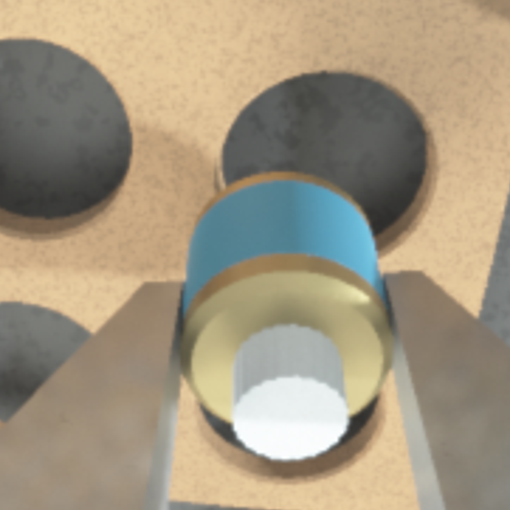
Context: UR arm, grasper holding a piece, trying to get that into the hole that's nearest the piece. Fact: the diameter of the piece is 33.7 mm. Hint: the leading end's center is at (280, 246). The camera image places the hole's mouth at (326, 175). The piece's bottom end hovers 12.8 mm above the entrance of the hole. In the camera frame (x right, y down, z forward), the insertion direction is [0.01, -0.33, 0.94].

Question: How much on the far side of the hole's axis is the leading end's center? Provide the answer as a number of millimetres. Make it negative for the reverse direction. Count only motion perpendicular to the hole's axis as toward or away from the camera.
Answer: 8
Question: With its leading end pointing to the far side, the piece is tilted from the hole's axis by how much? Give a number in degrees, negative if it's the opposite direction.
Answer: -5
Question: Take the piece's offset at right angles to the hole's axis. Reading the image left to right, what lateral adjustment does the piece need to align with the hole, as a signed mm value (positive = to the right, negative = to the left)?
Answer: +10 mm
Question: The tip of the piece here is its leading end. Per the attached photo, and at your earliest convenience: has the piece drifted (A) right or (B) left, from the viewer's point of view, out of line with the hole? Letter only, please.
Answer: B
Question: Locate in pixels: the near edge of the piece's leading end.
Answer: (274, 176)
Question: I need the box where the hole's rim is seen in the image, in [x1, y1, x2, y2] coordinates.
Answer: [218, 72, 433, 268]
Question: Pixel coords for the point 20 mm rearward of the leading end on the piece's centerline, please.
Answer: (284, 311)
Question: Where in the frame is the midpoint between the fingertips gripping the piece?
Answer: (283, 298)
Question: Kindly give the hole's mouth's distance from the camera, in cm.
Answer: 18.7 cm
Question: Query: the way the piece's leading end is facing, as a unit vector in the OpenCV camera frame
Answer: [-0.02, -0.41, 0.91]
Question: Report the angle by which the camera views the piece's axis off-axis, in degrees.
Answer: 34
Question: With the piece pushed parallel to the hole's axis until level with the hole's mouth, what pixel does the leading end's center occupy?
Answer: (280, 214)
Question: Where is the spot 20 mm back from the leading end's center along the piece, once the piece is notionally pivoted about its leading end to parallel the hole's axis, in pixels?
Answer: (281, 303)
